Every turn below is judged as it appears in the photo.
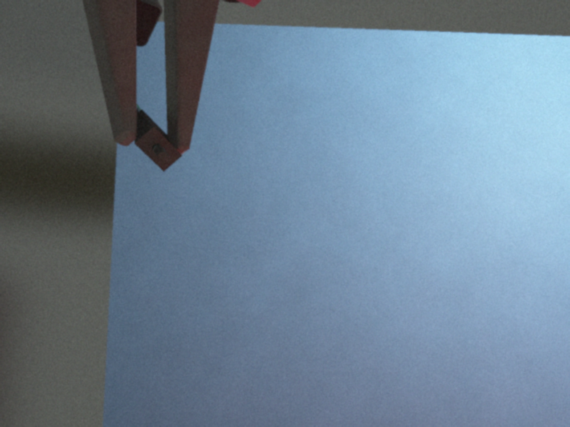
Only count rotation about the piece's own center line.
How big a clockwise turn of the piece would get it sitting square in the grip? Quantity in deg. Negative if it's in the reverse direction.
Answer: -28
